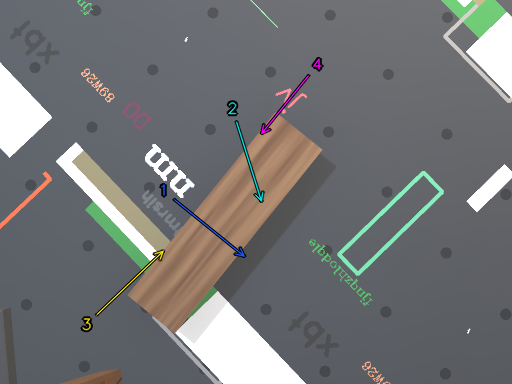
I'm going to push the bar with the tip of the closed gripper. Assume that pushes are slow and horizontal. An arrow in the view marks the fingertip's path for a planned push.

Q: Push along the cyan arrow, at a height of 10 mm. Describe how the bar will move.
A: It slides, and turns clockwise by about 25° (seen from above).
